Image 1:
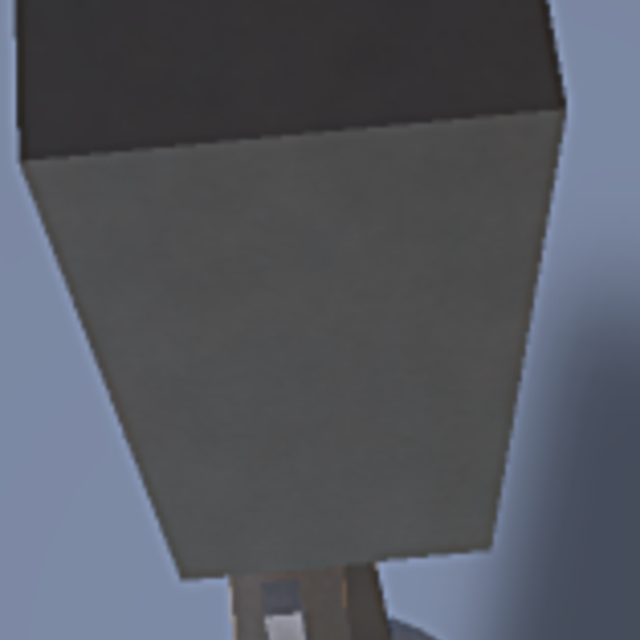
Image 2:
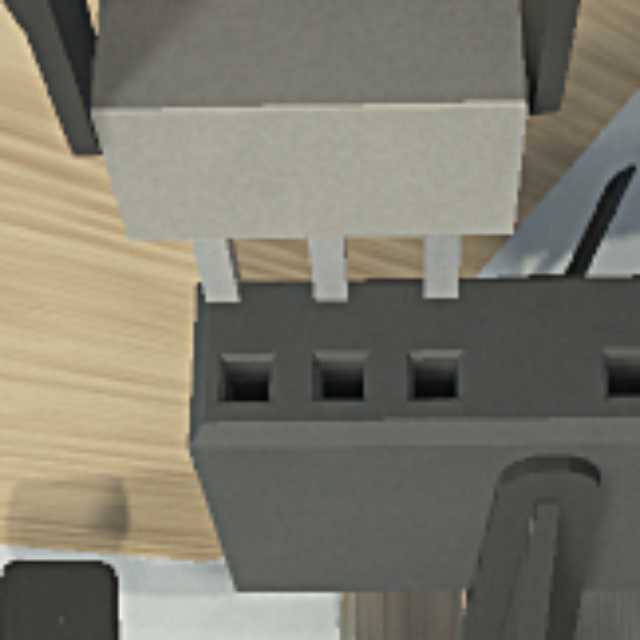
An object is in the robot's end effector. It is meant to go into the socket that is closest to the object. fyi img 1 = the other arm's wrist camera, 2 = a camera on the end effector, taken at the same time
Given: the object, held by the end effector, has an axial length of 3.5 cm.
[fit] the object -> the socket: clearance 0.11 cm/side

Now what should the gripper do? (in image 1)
Move the object 2 mm right. Then guide it straight in.
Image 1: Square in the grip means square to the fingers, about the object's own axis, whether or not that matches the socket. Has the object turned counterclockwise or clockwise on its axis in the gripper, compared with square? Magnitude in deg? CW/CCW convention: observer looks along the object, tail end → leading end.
5 deg clockwise
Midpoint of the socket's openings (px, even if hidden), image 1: (273, 367)
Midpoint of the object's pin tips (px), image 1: (271, 486)
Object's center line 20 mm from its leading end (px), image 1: (286, 563)
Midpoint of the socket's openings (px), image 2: (341, 376)
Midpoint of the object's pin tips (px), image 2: (331, 285)
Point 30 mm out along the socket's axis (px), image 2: (326, 227)
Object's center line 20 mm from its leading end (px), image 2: (319, 163)
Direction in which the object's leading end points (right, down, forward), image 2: [0.03, 0.33, 0.94]
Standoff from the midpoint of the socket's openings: 23 mm
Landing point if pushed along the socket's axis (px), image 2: (341, 390)
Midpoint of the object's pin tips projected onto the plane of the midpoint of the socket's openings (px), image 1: (249, 368)
